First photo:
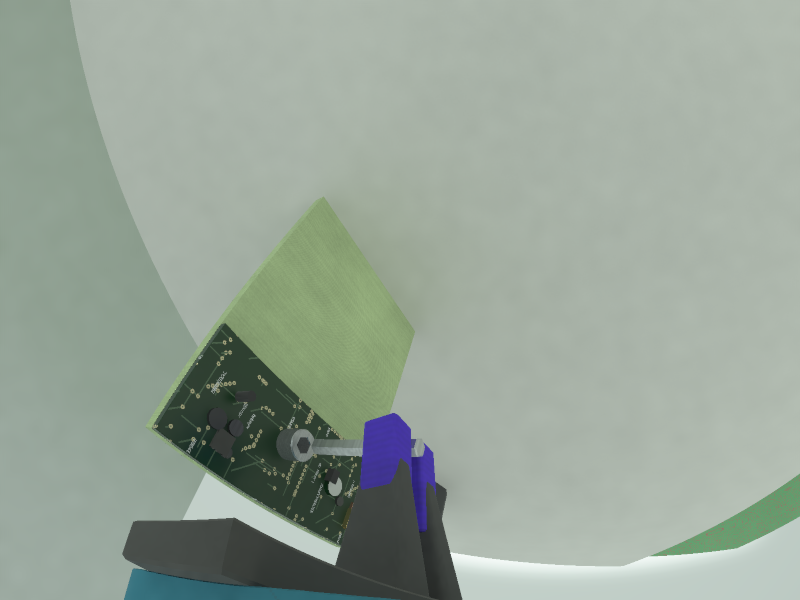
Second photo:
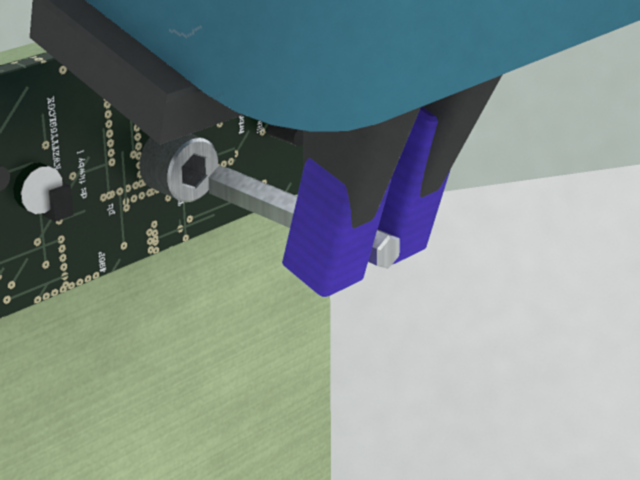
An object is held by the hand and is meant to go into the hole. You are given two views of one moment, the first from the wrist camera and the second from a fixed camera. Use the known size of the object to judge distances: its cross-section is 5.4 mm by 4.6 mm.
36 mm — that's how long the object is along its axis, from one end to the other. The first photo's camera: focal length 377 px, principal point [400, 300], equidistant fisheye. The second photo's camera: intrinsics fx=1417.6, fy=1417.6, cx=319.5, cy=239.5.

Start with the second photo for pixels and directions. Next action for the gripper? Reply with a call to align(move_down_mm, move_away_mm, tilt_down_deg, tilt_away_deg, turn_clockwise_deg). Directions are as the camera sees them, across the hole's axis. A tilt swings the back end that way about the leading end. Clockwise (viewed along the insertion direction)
align(0.1, 0.1, 0, 0, 0)
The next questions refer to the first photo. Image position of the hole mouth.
[304, 445]
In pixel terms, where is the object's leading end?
[316, 446]
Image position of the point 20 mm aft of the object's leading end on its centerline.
[368, 447]
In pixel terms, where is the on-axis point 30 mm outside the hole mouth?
[381, 447]
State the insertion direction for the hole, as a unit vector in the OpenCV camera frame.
[-0.84, 0.21, 0.50]
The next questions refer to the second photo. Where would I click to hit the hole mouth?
[194, 171]
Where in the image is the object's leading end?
[218, 180]
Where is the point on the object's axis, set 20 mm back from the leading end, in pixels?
[308, 218]
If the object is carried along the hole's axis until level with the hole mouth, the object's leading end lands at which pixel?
[194, 170]
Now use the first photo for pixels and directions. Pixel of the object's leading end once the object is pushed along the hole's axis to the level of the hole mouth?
[304, 445]
